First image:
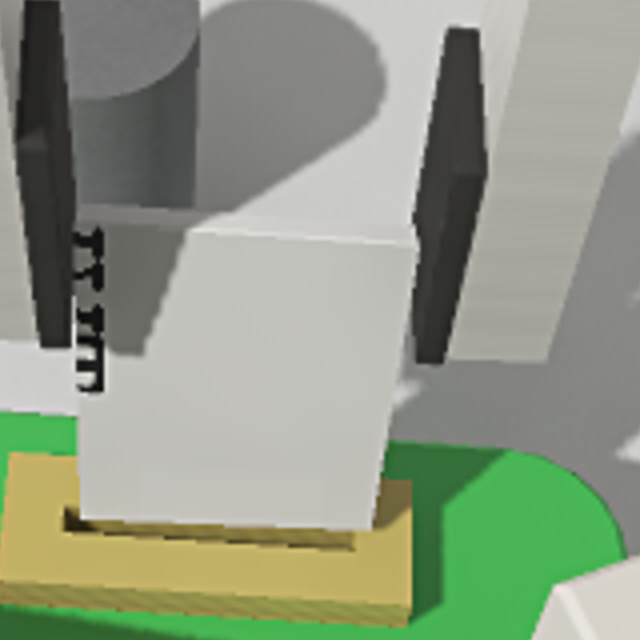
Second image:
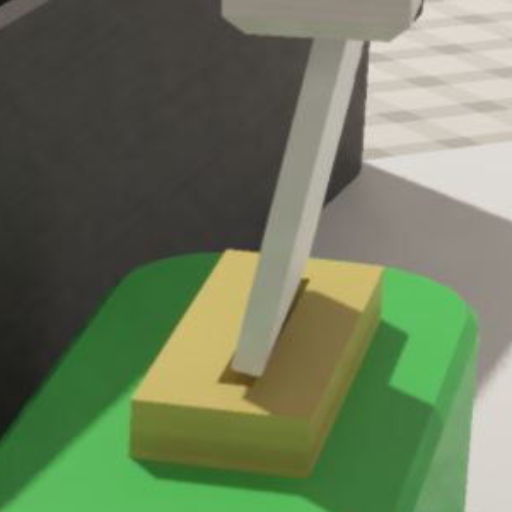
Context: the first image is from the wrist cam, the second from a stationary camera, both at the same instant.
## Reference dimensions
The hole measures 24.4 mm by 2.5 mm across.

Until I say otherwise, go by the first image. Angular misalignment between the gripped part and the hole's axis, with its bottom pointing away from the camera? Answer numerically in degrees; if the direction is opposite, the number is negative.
-10.5
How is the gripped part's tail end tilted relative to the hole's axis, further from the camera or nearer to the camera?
further
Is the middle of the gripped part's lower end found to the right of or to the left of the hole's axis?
right
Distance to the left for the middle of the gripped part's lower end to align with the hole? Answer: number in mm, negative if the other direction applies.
+1
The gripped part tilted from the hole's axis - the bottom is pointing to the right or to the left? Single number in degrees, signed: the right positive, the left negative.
-0.1
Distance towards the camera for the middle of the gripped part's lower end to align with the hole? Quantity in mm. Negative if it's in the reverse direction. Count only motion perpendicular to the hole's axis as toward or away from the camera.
0
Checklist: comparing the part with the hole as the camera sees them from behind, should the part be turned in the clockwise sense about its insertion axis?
Yes
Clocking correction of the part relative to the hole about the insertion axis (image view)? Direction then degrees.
CW 2.2 deg
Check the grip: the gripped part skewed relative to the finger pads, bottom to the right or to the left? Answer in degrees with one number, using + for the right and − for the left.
-1.5
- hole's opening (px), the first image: (210, 528)
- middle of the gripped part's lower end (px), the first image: (227, 516)
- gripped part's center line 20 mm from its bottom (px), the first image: (240, 345)
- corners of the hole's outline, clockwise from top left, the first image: (63, 506), (355, 525), (355, 551), (61, 532)
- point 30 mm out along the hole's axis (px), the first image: (223, 319)
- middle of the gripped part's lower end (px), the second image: (270, 316)
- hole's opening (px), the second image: (265, 328)
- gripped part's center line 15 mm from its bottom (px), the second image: (320, 119)
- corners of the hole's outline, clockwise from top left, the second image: (278, 275), (310, 278), (252, 387), (216, 383)
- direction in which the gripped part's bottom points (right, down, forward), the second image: [-0.22, 0.91, 0.35]
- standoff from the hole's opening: 1 mm
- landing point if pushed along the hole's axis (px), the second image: (269, 334)
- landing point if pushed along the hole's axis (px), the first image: (226, 525)
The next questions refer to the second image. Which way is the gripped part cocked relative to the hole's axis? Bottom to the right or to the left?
left
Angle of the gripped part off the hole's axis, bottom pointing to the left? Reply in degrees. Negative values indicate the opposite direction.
+10.3
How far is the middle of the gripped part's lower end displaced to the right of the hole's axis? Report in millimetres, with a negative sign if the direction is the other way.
0
